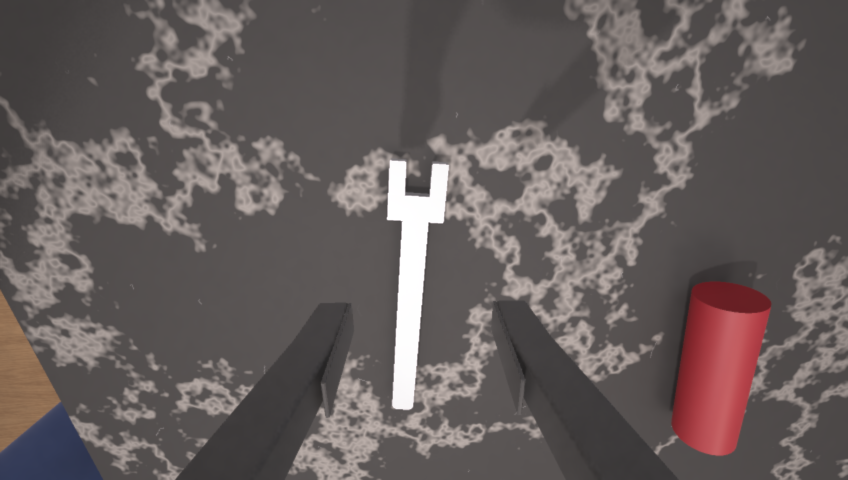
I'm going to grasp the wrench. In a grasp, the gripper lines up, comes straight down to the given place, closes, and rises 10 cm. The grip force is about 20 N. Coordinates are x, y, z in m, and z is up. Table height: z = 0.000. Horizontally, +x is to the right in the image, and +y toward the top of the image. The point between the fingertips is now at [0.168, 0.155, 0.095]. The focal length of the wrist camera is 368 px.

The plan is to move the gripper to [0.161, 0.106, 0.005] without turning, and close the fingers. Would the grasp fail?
No.
